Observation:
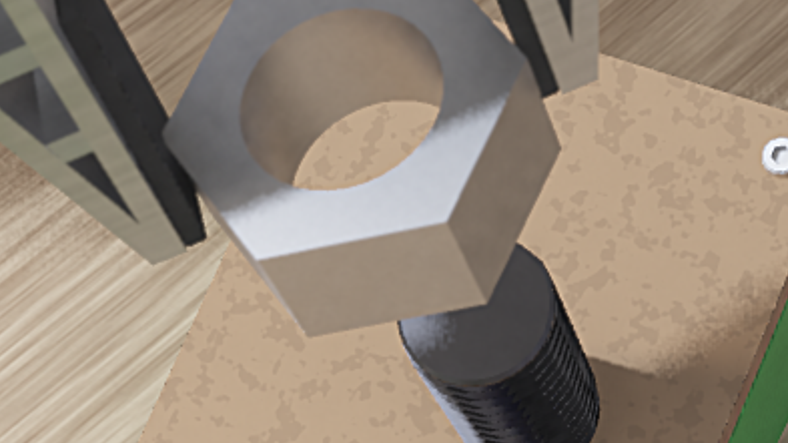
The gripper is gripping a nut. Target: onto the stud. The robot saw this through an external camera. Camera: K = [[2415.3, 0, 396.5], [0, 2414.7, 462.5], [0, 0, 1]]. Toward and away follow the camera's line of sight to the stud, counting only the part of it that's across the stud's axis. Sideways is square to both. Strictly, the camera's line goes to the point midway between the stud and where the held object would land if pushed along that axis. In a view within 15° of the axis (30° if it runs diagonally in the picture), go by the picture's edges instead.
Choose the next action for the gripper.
Tilt the nut's tail end 9° closer to the camera, pivoting on its leading end. Shift the nut 1.6 mm right. Then slide it straight on.
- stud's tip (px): (474, 307)
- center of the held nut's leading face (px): (386, 186)
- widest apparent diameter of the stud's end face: 152 px
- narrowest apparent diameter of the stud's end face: 140 px
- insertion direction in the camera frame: [0.21, 0.27, 0.94]
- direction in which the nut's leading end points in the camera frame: [0.26, 0.40, 0.88]
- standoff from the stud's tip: 33.7 mm
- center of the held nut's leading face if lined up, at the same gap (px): (401, 172)
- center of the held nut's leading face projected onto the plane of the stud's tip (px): (461, 319)
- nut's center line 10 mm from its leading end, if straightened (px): (359, 138)
